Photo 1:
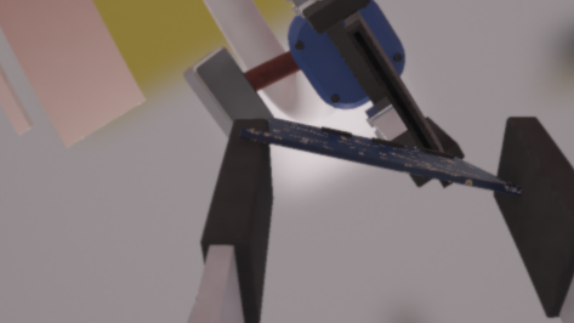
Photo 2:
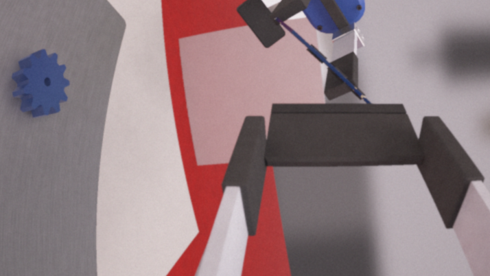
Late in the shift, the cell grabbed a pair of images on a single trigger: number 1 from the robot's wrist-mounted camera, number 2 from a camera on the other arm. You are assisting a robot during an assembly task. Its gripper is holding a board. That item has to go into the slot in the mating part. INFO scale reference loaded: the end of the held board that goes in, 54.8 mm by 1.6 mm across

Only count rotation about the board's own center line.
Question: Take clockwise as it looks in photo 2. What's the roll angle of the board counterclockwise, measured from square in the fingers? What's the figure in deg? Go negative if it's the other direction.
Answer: 13

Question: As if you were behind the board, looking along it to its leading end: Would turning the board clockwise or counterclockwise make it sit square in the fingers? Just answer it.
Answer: Counterclockwise
